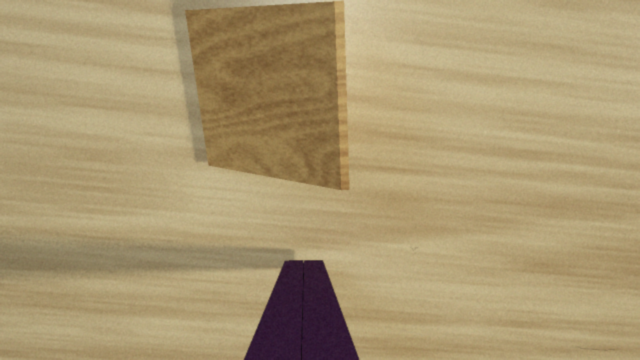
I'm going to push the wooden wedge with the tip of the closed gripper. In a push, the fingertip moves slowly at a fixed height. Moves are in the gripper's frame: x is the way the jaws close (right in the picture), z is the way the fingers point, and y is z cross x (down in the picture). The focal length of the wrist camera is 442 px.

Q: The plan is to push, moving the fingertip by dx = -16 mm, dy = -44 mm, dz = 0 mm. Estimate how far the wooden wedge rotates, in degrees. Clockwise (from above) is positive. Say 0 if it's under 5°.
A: 14
